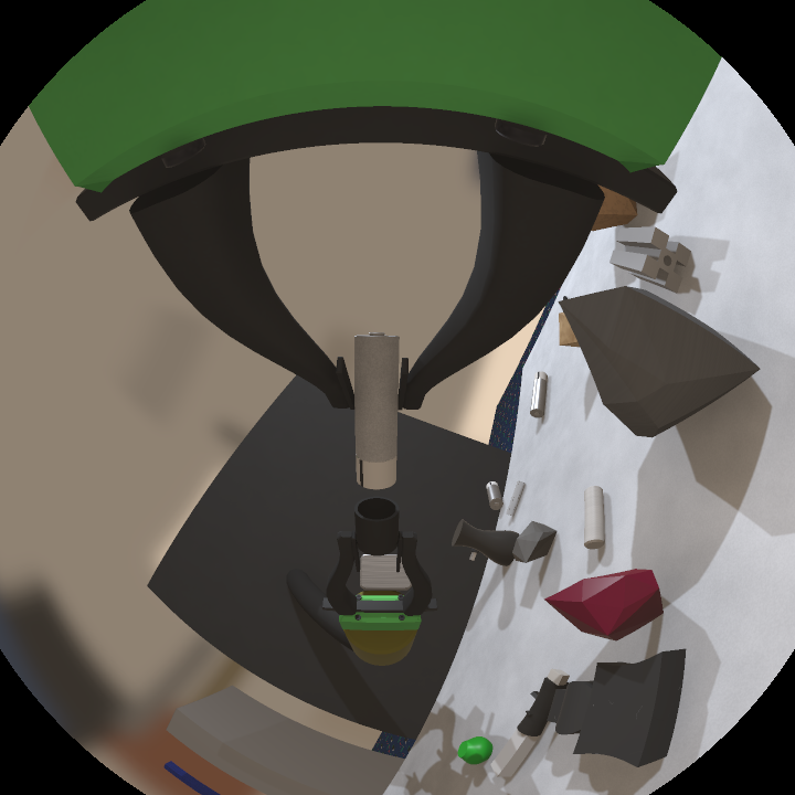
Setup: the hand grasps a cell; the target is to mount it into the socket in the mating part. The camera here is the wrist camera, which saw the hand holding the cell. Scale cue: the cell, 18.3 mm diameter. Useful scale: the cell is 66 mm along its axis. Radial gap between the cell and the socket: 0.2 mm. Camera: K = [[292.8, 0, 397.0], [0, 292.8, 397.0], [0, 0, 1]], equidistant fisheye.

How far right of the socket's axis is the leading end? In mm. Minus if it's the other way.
0.0

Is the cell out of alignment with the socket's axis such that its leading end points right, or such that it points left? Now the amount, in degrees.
0 degrees
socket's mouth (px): (376, 508)
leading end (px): (376, 480)
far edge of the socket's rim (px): (376, 498)
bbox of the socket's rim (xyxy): [357, 498, 395, 519]
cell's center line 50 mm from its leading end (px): (376, 371)
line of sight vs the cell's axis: 61 degrees
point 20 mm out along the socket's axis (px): (376, 472)
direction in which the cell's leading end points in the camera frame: [-0.02, 0.97, 0.22]
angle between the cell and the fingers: 57 degrees
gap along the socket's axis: 16.0 mm
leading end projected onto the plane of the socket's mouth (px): (376, 508)
